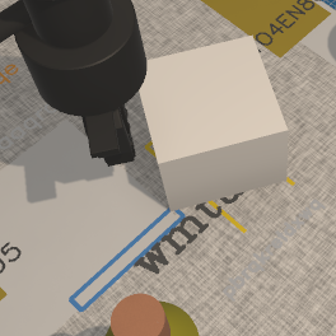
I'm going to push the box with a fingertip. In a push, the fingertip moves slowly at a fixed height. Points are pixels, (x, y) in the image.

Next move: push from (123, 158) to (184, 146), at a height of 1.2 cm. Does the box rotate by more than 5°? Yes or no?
No

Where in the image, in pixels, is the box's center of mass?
(211, 123)
